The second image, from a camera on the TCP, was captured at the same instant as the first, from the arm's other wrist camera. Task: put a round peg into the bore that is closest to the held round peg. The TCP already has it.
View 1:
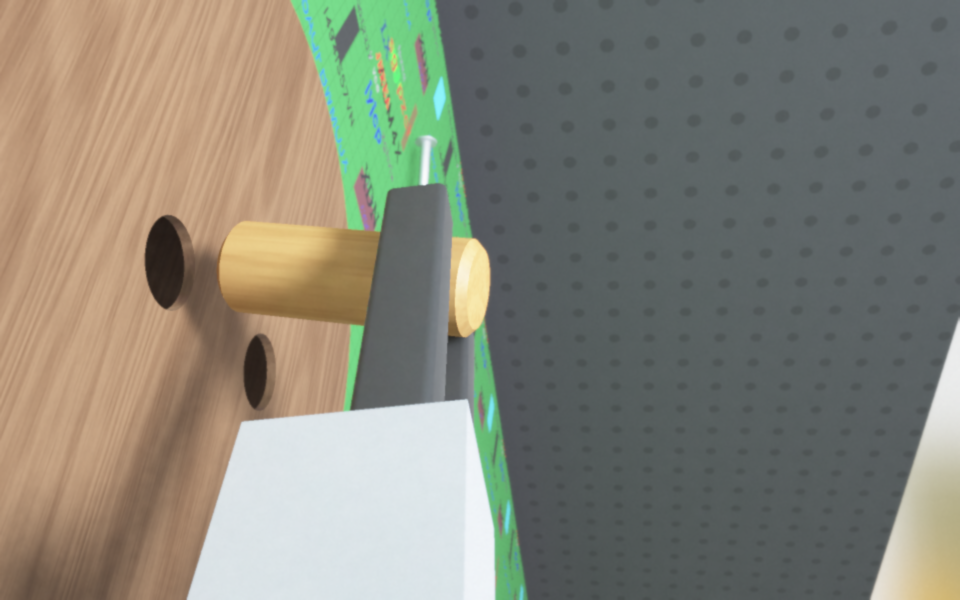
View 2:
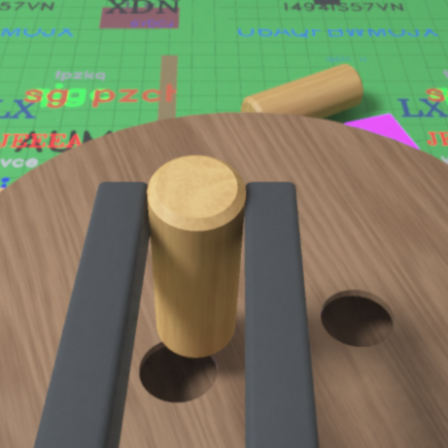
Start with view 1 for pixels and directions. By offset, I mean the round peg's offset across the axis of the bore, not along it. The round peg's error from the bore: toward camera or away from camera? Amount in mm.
Away from camera, 5.3 mm.
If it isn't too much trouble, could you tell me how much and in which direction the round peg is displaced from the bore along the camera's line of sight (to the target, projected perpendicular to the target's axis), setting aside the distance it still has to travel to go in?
5.3 mm away from the camera
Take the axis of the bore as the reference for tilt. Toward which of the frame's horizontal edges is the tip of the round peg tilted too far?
Toward the top edge
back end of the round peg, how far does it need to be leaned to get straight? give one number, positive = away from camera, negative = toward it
+6°
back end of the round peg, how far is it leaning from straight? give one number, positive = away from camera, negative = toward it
-6°
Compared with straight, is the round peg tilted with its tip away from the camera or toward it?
It's tilted with its tip away from the camera.
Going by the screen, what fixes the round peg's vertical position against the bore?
Bring it higher
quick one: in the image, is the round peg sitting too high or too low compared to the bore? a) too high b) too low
b
